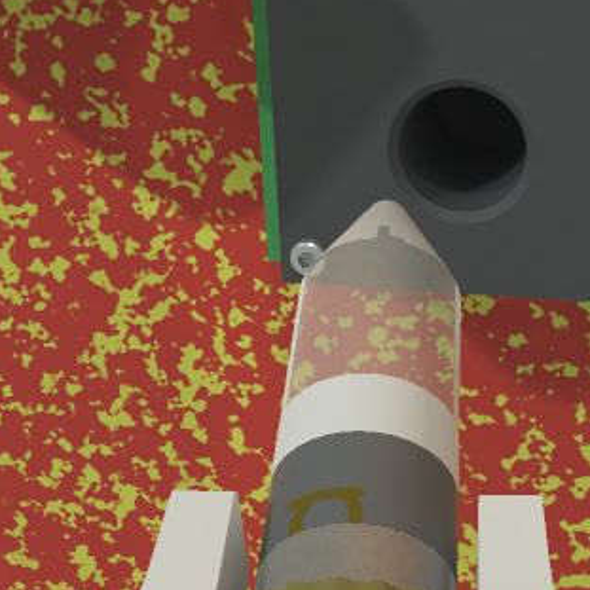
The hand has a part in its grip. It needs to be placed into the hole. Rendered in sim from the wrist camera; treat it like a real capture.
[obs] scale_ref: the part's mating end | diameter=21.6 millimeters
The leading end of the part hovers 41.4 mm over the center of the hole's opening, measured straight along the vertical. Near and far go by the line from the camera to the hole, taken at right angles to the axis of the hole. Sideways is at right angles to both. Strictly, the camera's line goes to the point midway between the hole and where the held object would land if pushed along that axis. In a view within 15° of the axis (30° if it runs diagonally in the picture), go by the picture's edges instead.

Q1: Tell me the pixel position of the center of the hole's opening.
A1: (460, 153)

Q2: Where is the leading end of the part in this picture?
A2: (387, 215)

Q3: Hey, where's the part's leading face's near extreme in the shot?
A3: (394, 201)

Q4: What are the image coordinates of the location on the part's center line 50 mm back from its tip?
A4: (366, 471)

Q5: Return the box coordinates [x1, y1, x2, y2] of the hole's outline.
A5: [396, 89, 525, 214]

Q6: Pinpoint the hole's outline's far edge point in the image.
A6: (435, 208)

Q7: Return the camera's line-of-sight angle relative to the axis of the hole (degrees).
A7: 20°

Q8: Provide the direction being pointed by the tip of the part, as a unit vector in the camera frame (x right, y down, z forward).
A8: [0.01, -0.69, 0.72]

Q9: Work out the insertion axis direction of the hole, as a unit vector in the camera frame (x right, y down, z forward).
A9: [0.14, -0.47, 0.87]

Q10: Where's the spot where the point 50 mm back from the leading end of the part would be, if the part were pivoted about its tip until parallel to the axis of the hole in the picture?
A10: (306, 376)

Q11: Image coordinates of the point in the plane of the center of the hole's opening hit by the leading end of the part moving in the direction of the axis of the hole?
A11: (430, 128)

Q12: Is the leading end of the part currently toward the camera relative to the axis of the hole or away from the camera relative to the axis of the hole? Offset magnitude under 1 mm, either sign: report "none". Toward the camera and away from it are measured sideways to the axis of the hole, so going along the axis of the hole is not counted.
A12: toward

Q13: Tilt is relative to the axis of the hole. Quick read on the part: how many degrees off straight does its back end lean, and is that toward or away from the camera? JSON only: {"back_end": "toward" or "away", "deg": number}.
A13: {"back_end": "away", "deg": 12}

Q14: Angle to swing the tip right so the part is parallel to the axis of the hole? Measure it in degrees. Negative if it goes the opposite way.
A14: 12

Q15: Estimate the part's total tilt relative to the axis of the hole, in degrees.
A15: 17°

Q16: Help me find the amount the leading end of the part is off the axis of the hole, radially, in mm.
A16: 6.7 mm
